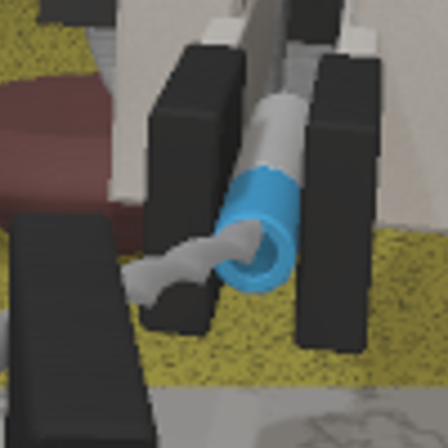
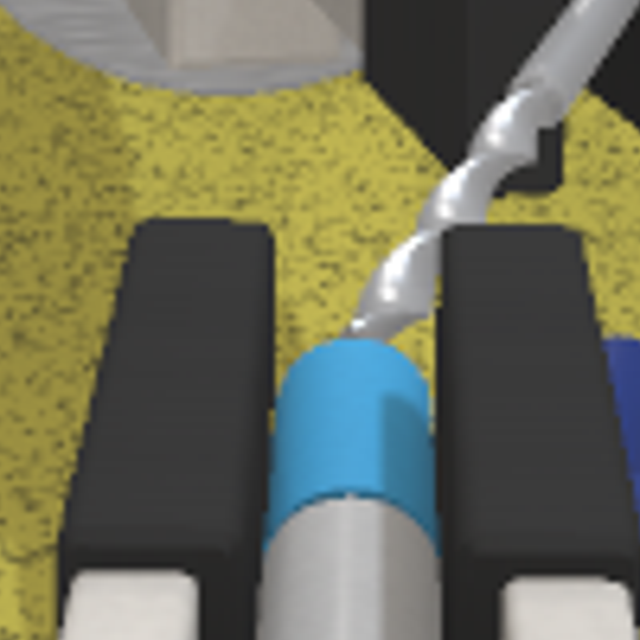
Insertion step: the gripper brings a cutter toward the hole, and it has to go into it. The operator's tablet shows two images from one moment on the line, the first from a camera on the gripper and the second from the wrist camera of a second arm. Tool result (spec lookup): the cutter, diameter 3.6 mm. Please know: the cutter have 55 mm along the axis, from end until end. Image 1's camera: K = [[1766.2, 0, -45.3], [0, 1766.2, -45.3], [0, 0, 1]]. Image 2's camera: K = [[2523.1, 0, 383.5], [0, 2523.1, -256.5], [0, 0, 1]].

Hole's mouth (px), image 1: [252, 255]
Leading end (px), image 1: [252, 239]
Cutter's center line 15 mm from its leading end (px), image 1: [173, 271]
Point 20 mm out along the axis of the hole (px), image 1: [231, 341]
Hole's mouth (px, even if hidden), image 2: [353, 406]
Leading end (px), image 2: [355, 360]
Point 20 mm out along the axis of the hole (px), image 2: [357, 240]
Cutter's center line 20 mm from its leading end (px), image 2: [483, 178]
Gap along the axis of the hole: 1.1 mm
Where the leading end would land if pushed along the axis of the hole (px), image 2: [355, 371]
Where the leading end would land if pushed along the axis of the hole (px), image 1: [253, 235]
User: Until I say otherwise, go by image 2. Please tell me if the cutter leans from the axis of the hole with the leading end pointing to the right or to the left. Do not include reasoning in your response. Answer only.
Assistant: Left
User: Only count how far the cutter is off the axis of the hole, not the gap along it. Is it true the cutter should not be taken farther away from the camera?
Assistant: No
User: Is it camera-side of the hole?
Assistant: Yes.
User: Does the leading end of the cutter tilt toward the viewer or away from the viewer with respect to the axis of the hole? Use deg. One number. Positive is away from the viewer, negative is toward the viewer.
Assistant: 6.0
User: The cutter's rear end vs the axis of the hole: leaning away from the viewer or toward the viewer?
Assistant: Toward
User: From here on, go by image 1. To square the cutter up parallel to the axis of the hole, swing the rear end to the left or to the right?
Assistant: Right
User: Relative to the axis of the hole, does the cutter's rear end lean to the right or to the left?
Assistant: Left
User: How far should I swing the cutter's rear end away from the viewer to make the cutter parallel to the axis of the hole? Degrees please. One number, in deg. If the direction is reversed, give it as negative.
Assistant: 2.2
